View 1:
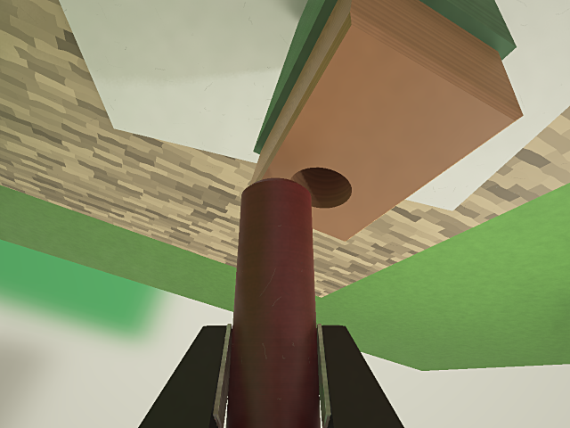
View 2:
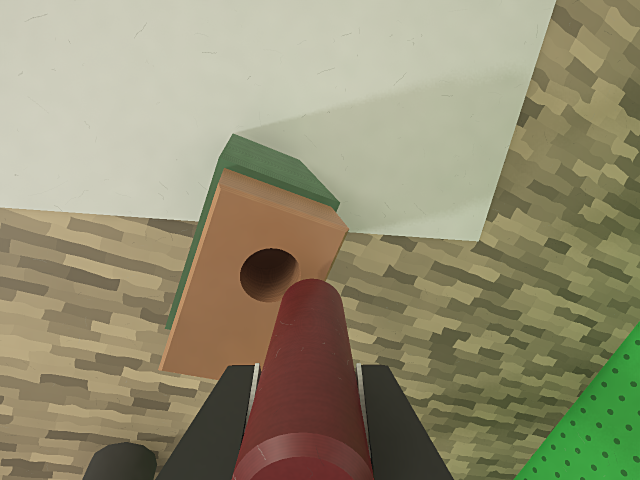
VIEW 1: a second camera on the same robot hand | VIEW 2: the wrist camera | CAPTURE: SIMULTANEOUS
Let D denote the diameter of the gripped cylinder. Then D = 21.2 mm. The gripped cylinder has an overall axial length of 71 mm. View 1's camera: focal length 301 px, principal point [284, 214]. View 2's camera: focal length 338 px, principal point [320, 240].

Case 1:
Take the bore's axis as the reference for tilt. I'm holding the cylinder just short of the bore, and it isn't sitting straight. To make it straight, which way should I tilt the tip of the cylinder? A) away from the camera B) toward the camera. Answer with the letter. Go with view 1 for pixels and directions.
A

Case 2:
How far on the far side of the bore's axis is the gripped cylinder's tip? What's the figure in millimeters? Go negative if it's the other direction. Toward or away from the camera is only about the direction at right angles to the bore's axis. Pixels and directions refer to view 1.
-6.5

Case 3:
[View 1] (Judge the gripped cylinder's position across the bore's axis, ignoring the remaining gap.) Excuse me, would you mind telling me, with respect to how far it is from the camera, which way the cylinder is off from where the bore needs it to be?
Too near the camera

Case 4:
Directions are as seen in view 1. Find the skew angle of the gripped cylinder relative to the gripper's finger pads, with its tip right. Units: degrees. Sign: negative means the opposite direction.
0

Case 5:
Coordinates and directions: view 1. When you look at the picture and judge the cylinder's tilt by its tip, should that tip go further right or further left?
The tip should go further right.

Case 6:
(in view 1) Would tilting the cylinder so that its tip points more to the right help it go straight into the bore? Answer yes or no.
yes
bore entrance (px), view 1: [319, 189]
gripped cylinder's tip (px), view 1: [276, 192]
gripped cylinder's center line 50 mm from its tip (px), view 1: [274, 376]
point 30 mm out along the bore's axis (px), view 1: [307, 269]
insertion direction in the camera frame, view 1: [0.19, -0.81, 0.55]
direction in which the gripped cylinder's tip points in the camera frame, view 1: [0.00, -0.91, 0.42]
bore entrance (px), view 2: [270, 276]
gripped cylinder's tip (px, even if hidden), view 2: [311, 306]
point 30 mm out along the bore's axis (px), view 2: [277, 326]
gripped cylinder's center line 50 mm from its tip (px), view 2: [307, 406]
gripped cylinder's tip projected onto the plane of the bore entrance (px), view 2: [307, 291]
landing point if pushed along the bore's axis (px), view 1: [282, 168]

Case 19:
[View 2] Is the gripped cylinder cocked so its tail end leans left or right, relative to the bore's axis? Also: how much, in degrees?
left, 9°

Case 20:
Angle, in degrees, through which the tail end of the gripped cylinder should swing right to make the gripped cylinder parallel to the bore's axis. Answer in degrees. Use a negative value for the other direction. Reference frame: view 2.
9

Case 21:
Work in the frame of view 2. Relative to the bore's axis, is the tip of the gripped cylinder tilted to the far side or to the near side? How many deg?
far side, 11°

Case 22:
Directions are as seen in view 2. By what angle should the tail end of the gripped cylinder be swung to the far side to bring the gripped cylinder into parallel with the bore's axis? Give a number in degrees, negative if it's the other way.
11

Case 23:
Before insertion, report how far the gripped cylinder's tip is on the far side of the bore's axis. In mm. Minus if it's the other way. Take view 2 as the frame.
9.7
